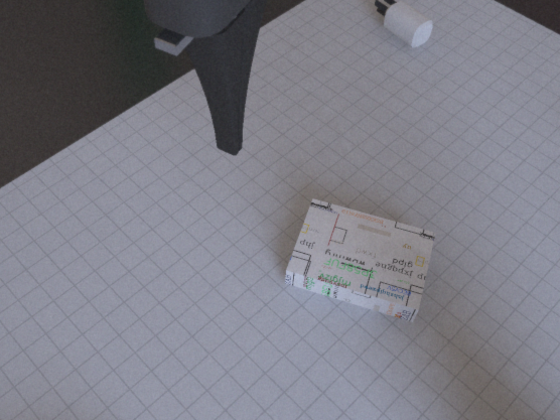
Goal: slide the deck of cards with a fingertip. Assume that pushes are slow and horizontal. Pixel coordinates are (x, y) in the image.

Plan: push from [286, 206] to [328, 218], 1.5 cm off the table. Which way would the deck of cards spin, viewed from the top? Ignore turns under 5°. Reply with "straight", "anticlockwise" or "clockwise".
clockwise
